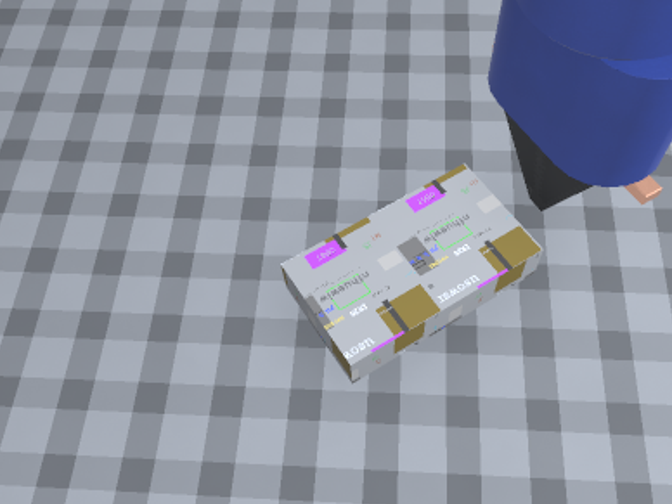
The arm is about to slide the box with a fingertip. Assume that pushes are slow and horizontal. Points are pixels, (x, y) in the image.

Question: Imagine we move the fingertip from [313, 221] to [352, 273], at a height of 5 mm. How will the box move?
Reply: It slides, and turns counterclockwise by about 20° (seen from above).
